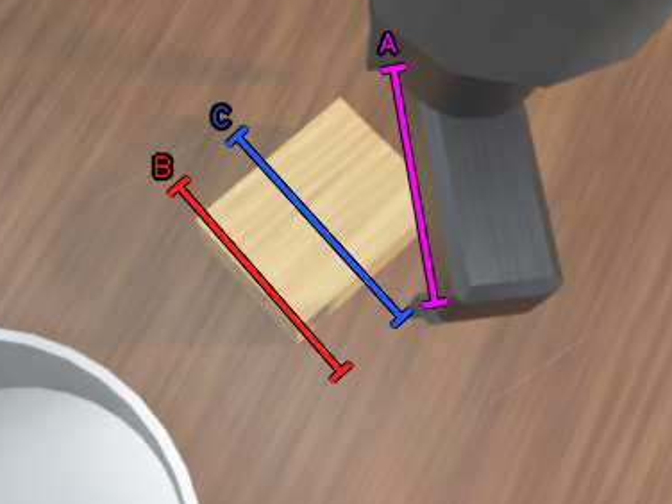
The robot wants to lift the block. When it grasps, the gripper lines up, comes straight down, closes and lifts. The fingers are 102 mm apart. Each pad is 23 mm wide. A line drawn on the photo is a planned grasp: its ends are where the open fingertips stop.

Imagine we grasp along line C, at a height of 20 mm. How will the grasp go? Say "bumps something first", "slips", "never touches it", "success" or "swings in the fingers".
success
